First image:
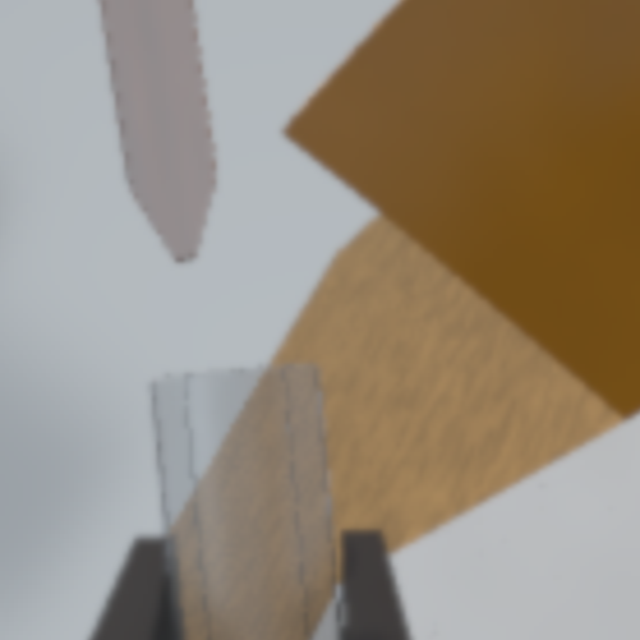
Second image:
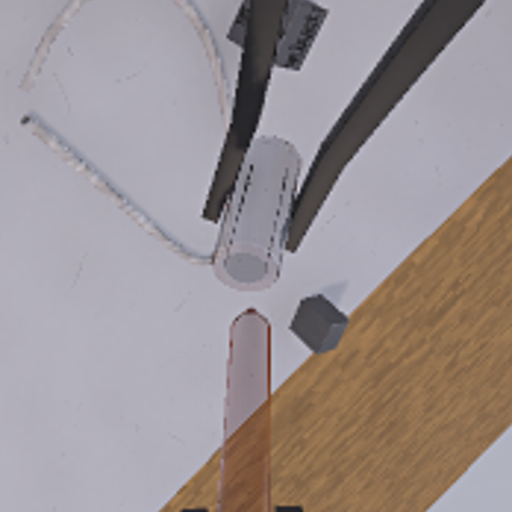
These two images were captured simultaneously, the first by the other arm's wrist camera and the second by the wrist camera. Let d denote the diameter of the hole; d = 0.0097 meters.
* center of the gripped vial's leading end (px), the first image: (185, 258)
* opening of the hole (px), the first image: (233, 369)
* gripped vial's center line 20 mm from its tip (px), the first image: (153, 52)
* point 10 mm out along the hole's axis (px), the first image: (224, 264)
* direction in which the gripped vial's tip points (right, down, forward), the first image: [0.12, 0.91, 0.39]
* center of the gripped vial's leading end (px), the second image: (251, 311)
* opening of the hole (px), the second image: (245, 268)
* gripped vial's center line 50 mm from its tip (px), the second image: (245, 460)
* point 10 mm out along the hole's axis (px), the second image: (237, 298)
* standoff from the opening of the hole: 1.11 cm
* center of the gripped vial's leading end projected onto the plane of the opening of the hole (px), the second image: (259, 277)
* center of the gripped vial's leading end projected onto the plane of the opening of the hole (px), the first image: (195, 373)

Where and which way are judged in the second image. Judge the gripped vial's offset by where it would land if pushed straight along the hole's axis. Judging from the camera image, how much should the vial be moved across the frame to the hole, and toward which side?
3.6 mm toward the left

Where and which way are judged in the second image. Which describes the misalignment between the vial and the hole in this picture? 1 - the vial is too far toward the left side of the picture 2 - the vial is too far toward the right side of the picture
2

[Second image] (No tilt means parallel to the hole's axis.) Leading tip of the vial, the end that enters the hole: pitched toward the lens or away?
Away

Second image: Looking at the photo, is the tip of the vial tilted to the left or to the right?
To the left.

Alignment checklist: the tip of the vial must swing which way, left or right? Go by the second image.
right

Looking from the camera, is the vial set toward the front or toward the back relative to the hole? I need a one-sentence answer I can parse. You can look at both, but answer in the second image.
It is set toward the back.

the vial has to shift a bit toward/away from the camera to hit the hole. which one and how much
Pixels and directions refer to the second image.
toward, 1.8 mm
